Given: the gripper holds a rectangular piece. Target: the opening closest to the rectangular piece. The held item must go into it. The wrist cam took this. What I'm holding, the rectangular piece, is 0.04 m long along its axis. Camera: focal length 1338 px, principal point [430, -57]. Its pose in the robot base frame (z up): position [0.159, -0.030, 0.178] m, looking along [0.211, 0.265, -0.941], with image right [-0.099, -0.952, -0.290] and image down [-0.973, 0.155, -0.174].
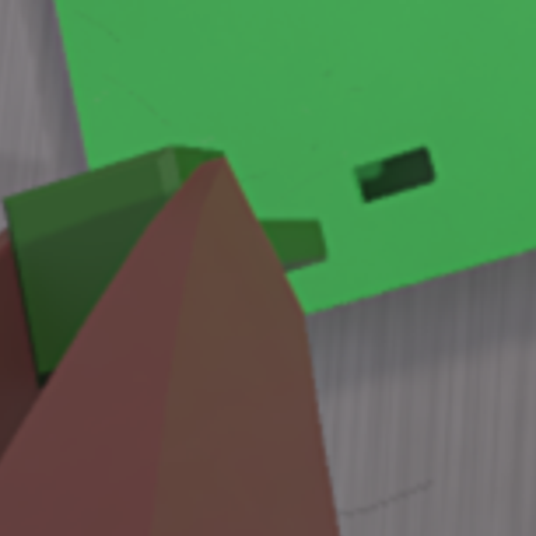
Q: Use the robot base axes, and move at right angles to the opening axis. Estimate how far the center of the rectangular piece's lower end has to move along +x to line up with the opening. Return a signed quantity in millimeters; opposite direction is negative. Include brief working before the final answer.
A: Move down in the image ≈ -8.3 mm, along [-1.00, 0.07, 0.00]
Move farther from the camera ≈ -2.1 mm, along [0.07, 1.00, 0.00]
x: -8.3 × -1.0 + -2.1 × 0.07 = 8.2 mm
So: +8.2
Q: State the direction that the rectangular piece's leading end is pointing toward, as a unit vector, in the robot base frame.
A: [-0.01, 0.06, -1.00]
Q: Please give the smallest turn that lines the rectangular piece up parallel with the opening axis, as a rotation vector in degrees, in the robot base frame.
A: [-4, -1, 0]
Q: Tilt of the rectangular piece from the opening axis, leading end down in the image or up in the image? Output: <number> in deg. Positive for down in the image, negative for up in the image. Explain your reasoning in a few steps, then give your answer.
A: Leading end at [277, 252]
30 mm back along its center line: [156, 261]
If it were straight, that would be at [135, 267]
The difference has a component of 5.3 px up in the image
At about 12.24 px/mm, that's 5.3 / 12.24 = 0.4 mm
Its tail end leans asin(0.4 / 30) = 1° that way, so its leading end points down in the image
So: +1
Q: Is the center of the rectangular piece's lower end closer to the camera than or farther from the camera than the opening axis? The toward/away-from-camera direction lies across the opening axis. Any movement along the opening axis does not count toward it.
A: farther
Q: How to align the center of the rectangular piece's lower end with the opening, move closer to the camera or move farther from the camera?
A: closer
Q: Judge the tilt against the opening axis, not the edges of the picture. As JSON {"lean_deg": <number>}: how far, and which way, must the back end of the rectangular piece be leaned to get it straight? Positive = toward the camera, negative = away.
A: {"lean_deg": -4}
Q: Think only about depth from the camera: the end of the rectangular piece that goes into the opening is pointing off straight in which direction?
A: Away from the camera
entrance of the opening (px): [393, 174]
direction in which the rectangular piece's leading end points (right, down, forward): [0.23, 0.19, 0.95]
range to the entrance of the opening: 17.6 cm
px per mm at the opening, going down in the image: 7.8
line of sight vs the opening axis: 18°
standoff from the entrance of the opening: 33.1 mm
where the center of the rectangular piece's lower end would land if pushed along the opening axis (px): [380, 241]
